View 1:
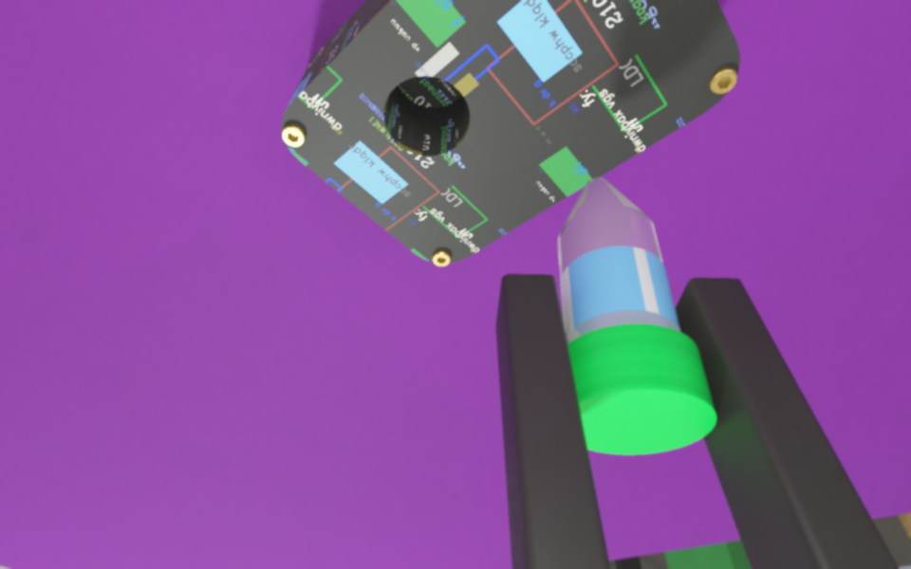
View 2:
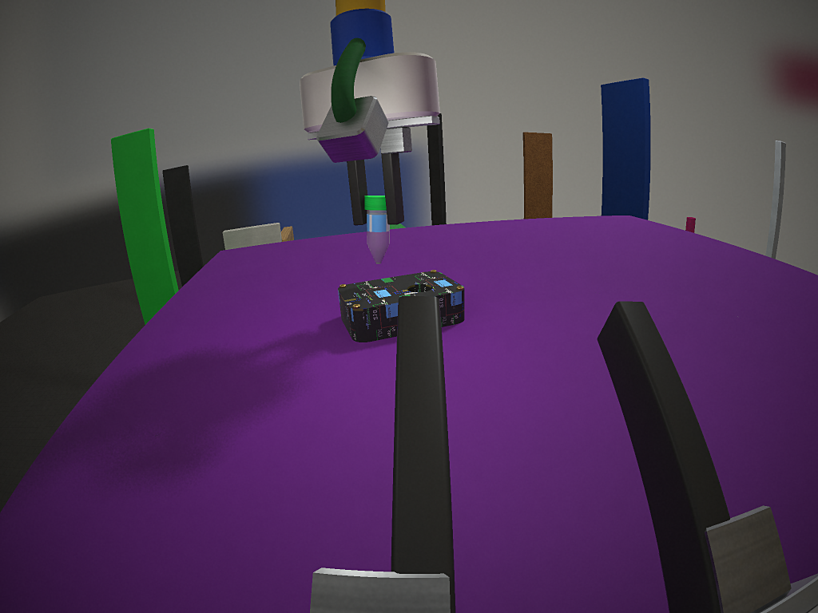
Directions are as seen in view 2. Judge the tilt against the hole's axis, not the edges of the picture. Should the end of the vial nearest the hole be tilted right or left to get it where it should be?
right
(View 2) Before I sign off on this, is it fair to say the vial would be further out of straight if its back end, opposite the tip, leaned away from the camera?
Yes
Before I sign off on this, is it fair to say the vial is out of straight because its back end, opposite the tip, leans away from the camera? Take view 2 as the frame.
Yes
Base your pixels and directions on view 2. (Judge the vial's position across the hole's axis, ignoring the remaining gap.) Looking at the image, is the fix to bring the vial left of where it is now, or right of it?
The fix is to bring it right.
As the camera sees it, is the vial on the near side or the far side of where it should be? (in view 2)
the far side
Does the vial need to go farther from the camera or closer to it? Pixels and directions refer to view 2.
Closer to the camera, by 21.5 mm.
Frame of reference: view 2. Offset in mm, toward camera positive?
-21.5 mm
